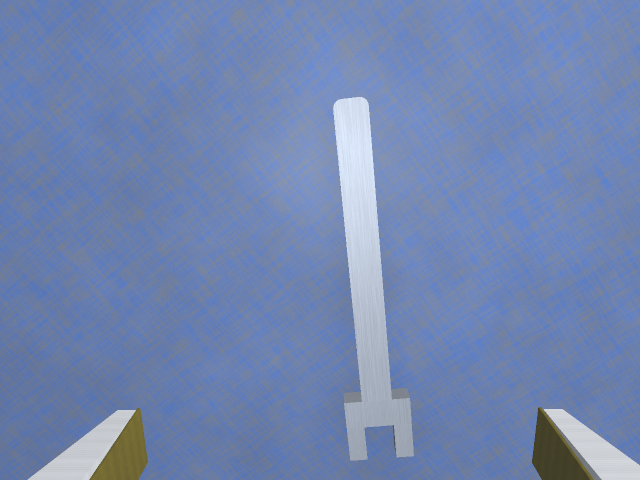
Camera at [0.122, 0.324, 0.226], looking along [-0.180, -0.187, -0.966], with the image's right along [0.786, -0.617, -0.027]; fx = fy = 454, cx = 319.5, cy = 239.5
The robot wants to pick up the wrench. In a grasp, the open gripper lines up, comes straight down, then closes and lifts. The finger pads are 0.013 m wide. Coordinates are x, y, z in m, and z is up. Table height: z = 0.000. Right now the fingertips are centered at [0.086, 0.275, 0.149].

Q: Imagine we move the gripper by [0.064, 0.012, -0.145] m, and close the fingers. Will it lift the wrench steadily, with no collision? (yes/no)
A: no

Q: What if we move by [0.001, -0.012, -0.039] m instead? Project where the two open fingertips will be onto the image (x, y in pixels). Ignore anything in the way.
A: [231, 371] and [502, 370]

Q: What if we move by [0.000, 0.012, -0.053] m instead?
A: [187, 293] and [438, 290]

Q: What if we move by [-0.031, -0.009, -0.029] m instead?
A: [129, 444] and [407, 444]
